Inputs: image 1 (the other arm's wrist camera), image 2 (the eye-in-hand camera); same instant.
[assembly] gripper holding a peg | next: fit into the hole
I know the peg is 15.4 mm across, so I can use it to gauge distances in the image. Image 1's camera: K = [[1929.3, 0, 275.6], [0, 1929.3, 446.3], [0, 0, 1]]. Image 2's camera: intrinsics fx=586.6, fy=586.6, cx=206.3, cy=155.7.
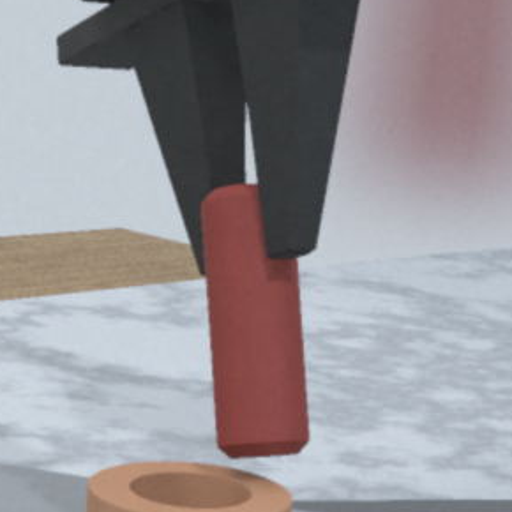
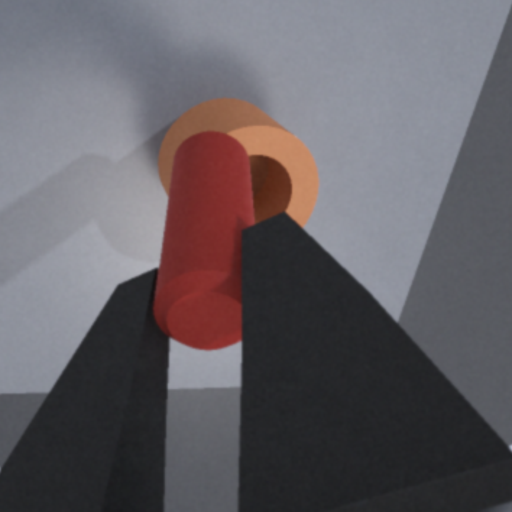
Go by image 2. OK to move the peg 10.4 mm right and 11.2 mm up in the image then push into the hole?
Not yet. That move goes the wrong way. Swing the peg's back end 17° right and 9° up in the image, pivoting on its tip. Shift the peg 10.4 mm right and 11.2 mm down in the image. Then guide it straight in.

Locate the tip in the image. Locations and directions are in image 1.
x=264, y=456

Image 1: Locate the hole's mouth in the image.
x=190, y=490

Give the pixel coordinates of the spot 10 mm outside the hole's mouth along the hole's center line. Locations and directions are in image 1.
x=195, y=429

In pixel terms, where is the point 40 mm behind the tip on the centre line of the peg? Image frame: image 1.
x=248, y=214

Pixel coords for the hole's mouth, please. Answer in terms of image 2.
x=251, y=196

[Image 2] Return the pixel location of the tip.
x=211, y=159

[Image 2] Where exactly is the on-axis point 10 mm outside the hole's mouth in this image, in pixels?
x=267, y=216

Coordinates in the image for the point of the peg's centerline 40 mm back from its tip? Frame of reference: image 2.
x=207, y=300

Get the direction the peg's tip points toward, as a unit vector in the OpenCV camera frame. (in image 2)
[0.02, -0.51, 0.86]

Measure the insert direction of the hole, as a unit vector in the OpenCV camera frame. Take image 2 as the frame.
[-0.28, -0.35, 0.90]

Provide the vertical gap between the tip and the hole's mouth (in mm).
3.9 mm

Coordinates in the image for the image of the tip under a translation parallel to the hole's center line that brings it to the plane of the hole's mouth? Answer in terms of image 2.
x=206, y=153

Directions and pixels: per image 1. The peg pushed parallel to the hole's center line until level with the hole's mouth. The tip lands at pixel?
x=262, y=478
